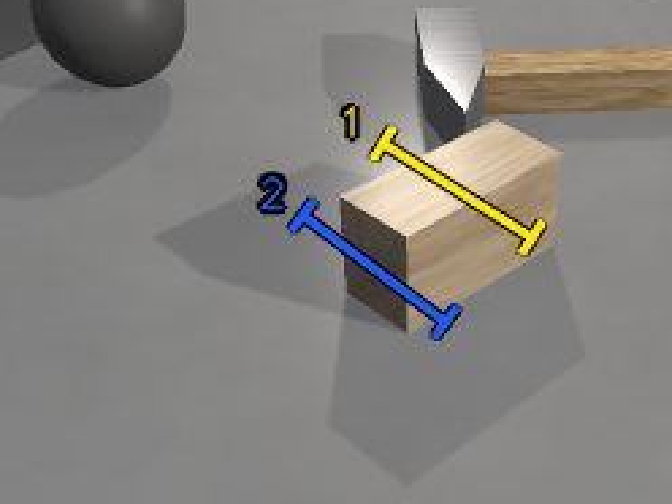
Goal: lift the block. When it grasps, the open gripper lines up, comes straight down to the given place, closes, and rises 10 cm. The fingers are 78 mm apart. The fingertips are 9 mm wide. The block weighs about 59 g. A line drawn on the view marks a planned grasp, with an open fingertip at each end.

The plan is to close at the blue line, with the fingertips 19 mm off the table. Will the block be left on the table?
No.
